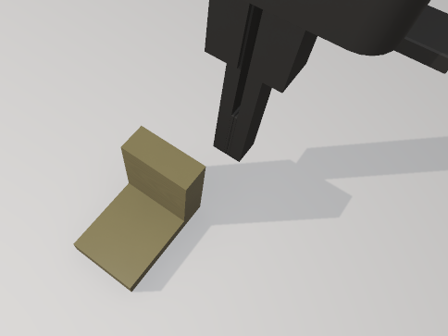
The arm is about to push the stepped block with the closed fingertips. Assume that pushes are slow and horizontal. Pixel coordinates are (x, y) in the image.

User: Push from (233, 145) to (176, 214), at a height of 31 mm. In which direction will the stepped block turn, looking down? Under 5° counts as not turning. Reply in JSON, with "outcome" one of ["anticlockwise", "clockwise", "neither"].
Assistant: {"outcome": "clockwise"}
